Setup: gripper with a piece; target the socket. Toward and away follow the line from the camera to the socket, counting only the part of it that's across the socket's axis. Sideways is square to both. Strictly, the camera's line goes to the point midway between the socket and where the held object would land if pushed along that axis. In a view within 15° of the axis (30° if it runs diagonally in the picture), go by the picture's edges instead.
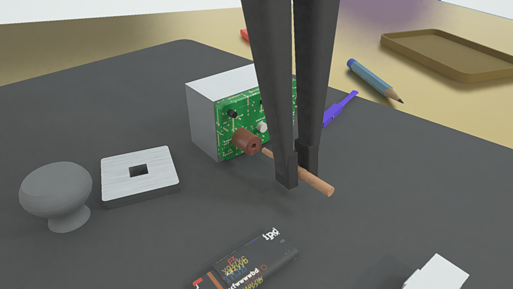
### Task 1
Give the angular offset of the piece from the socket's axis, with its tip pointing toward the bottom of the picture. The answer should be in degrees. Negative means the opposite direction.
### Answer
2

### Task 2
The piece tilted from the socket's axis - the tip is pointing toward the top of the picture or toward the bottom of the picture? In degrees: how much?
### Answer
2 deg down

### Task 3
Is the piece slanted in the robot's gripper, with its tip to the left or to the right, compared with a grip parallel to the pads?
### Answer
left

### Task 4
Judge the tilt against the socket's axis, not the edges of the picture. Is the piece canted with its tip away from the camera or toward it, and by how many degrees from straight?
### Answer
Tip toward the camera, 2°
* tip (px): (263, 149)
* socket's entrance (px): (253, 146)
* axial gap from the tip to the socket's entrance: 7 mm
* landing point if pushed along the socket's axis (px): (256, 145)
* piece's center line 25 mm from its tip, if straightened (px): (290, 167)
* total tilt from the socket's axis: 2 deg
